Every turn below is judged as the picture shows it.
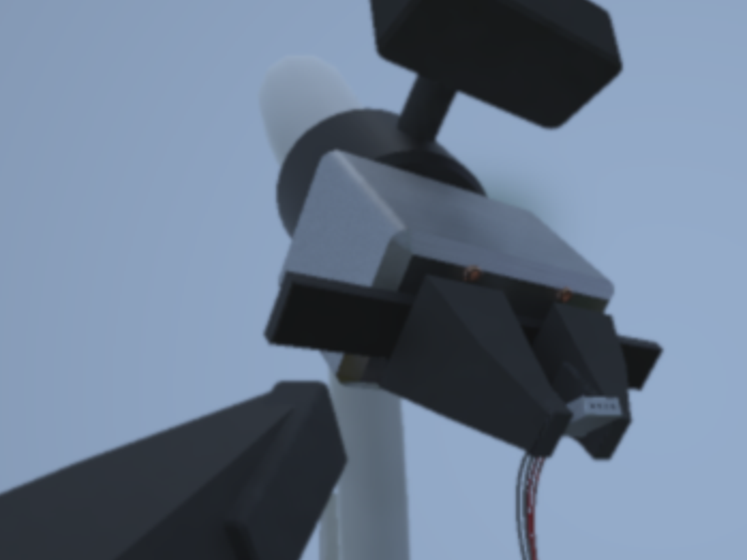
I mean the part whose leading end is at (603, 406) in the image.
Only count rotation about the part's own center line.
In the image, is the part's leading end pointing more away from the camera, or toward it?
Toward

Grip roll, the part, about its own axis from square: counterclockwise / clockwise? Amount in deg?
Counterclockwise, 3°
